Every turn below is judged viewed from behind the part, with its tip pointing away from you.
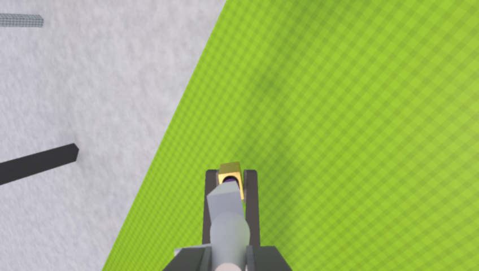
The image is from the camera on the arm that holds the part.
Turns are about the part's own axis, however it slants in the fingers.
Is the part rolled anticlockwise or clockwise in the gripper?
Anticlockwise
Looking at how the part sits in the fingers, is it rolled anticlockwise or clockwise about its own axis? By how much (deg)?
Anticlockwise, 8 deg
